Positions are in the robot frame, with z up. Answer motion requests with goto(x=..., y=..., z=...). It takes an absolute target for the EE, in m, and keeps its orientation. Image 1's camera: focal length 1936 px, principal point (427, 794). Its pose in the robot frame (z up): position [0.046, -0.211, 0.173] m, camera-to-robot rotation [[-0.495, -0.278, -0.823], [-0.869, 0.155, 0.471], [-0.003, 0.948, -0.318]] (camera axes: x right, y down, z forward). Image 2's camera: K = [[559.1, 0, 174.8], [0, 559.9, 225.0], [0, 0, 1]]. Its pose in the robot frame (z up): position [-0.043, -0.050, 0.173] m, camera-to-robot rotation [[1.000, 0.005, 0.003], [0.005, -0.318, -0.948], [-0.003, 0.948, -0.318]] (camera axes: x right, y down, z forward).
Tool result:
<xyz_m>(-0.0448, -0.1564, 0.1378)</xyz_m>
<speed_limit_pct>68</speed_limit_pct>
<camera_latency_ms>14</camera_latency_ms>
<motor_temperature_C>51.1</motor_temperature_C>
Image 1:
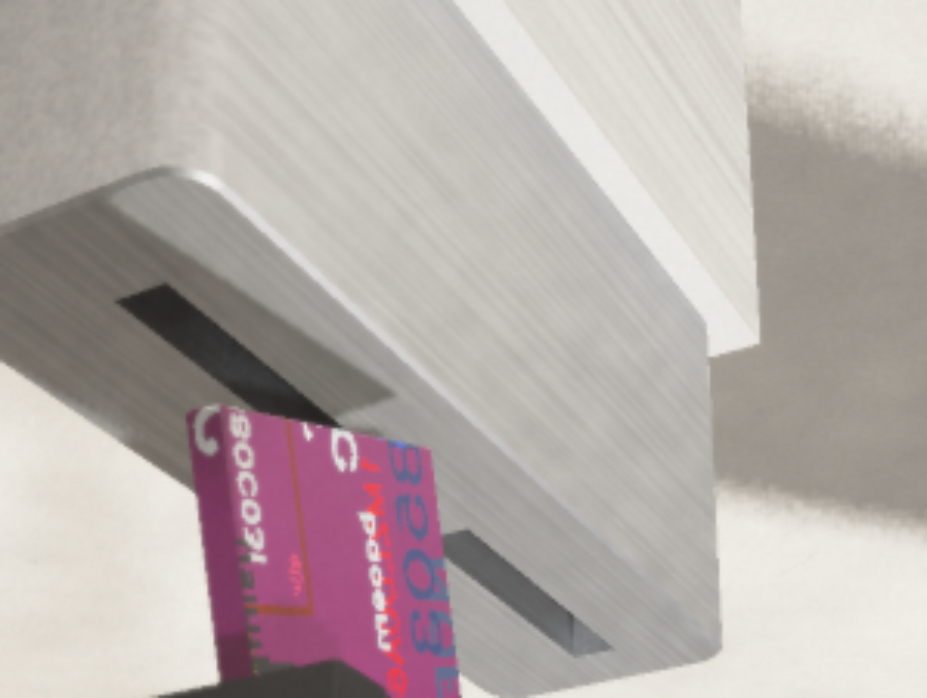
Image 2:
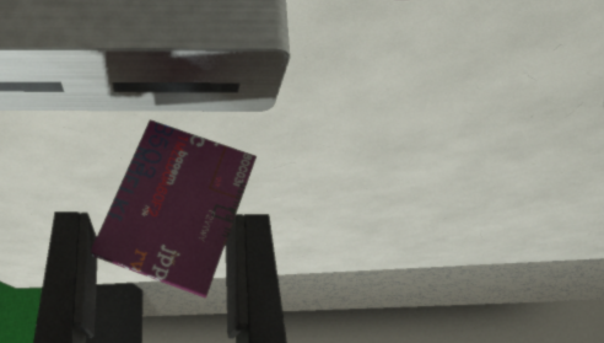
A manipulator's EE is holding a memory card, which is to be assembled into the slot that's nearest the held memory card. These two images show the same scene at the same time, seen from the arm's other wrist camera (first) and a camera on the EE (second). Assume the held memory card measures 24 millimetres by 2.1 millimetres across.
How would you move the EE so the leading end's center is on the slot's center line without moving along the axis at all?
goto(x=-0.0505, y=-0.1486, z=0.1378)
